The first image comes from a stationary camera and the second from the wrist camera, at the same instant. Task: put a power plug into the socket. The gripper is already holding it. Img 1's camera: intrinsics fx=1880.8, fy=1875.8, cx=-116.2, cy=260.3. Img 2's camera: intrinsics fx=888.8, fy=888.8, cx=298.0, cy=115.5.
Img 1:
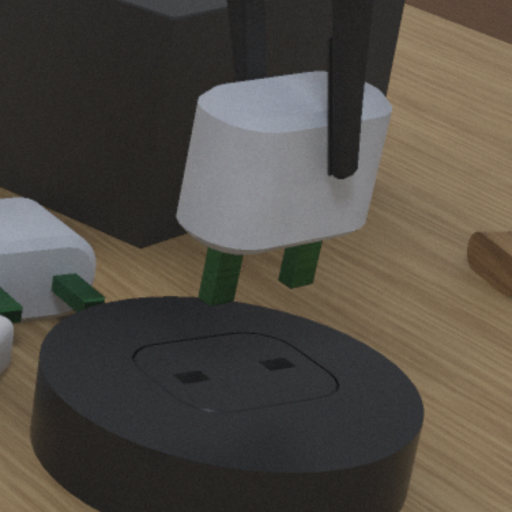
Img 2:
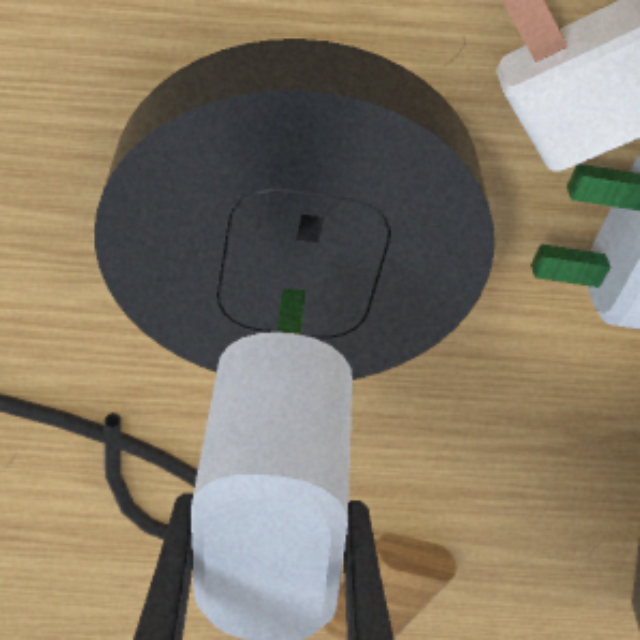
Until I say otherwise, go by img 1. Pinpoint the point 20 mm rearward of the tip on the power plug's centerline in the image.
(274, 205)
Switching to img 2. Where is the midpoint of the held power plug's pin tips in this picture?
(290, 341)
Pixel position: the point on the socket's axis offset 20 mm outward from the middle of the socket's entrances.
(299, 345)
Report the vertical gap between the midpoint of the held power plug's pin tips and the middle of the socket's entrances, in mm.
18.9
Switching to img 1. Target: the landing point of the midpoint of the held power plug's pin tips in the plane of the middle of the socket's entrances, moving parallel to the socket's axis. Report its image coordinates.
(241, 373)
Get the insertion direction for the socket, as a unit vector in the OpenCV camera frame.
[-0.08, 0.91, 0.40]
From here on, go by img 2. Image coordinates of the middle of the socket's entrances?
(301, 268)
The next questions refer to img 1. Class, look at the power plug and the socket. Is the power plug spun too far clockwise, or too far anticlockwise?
anticlockwise
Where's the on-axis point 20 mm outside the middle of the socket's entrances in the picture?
(250, 285)
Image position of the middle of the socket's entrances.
(235, 370)
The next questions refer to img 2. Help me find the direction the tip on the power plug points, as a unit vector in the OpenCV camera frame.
[0.08, -0.56, 0.83]
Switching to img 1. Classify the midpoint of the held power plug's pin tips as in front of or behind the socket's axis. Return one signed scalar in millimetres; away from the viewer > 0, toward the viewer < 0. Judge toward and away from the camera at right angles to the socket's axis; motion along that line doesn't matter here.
-0.8
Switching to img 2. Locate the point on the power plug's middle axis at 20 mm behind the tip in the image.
(280, 432)
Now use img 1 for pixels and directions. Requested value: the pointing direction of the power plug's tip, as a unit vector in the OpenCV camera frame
[-0.10, 0.89, 0.44]
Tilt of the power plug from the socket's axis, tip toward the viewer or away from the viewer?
away
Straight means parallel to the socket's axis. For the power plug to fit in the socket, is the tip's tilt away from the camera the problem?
Yes
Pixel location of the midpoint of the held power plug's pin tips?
(255, 292)
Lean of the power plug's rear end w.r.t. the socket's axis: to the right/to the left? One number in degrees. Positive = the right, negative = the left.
2
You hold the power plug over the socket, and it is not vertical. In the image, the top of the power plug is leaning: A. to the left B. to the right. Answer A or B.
B
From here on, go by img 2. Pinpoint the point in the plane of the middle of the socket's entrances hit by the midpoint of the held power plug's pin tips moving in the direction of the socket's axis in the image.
(293, 269)
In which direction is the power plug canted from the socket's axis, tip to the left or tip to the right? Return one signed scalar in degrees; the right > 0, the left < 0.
3
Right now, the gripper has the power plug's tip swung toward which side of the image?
Right
